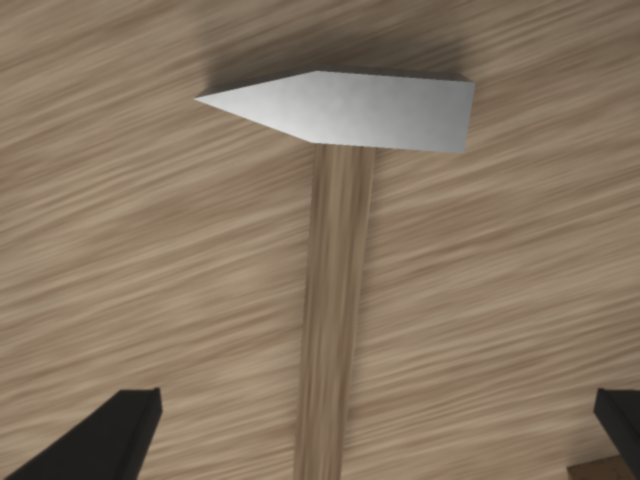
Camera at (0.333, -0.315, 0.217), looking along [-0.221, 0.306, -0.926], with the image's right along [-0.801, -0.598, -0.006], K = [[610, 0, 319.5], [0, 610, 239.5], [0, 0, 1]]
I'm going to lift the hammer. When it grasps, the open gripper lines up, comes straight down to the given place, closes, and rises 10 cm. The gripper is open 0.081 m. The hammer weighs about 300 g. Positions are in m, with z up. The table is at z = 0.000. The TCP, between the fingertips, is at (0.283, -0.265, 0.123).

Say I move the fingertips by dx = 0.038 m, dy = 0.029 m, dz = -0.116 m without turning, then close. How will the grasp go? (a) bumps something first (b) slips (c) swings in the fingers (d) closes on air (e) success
a

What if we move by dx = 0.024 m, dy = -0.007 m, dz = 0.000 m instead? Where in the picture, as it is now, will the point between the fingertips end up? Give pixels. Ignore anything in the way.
(296, 307)

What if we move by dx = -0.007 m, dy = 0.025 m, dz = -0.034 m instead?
(326, 396)

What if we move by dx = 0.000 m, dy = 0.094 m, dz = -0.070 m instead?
(187, 454)

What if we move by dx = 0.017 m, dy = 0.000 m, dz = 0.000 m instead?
(303, 351)
